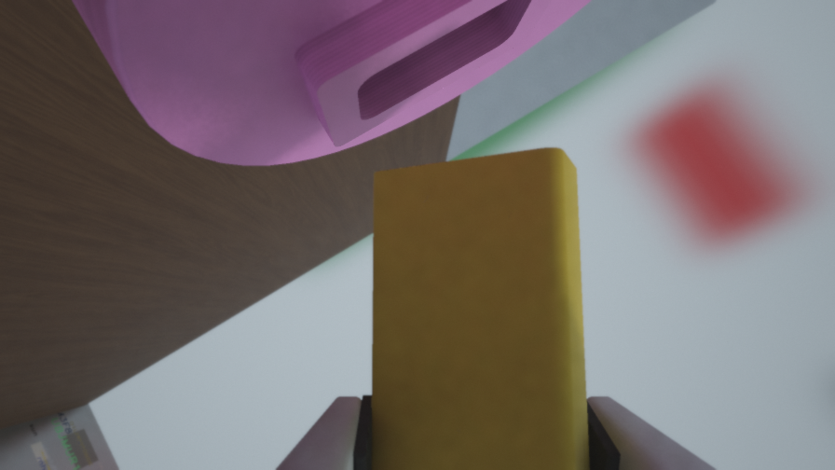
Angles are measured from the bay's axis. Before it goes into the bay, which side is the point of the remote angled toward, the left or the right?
It's angled toward the right.
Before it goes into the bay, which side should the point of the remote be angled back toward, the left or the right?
It should be angled back toward the left.
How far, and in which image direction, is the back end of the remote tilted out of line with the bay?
29° to the left
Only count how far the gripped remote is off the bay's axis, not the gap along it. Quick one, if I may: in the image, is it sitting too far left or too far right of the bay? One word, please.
left
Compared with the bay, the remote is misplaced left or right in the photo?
Left
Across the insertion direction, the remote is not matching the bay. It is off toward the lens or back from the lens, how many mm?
Toward the lens, 2.2 mm.
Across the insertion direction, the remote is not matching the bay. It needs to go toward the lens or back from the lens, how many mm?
Back from the lens, 2.2 mm.
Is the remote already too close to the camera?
Yes
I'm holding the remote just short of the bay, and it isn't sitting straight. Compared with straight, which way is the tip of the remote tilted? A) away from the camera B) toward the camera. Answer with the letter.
A
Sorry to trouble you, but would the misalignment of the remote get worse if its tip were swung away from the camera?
Yes
